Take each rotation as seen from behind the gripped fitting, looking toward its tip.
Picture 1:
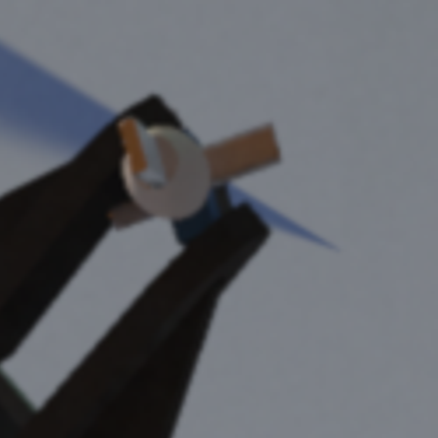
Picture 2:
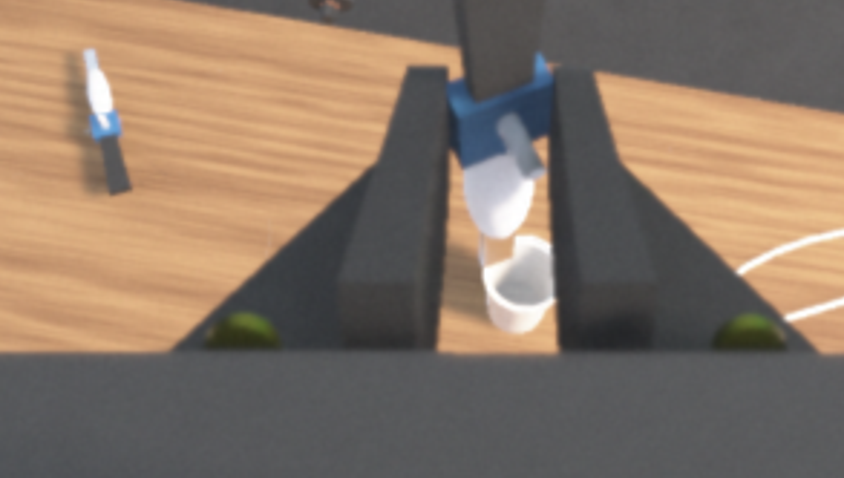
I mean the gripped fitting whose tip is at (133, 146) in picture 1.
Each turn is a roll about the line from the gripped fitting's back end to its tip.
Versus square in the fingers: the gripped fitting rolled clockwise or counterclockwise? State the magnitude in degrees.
25° counterclockwise
